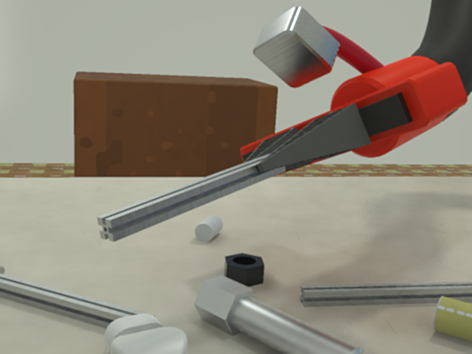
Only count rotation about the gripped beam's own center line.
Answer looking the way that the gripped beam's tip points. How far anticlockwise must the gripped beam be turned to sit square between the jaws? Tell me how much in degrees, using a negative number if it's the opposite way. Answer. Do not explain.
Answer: -18.9
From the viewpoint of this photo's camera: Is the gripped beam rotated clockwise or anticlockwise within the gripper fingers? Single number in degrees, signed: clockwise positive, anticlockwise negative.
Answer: +18.9
